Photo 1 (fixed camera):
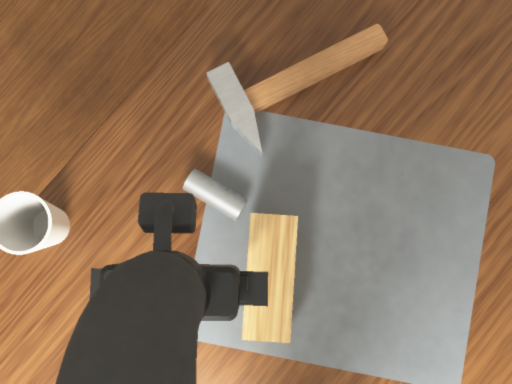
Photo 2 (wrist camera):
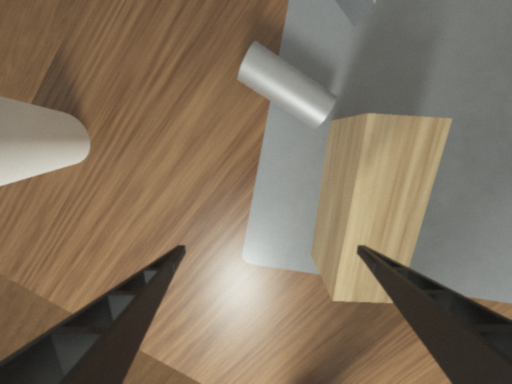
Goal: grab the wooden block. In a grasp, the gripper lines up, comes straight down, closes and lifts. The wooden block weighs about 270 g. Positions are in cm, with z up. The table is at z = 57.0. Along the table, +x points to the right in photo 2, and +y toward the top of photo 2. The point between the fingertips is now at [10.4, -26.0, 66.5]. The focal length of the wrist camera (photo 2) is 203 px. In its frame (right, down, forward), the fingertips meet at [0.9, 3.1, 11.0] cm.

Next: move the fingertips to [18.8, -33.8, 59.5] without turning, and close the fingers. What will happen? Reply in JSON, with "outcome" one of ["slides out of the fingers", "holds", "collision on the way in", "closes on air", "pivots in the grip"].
{"outcome": "closes on air"}

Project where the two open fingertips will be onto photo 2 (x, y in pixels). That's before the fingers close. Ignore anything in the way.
[301, 281] and [395, 281]

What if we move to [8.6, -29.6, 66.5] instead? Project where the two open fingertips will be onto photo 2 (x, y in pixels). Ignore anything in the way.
[159, 304] and [317, 303]

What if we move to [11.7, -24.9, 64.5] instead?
[214, 217] and [362, 217]

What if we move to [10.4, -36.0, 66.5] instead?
[199, 382] and [337, 381]

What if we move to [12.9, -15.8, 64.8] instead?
[228, 47] and [414, 49]
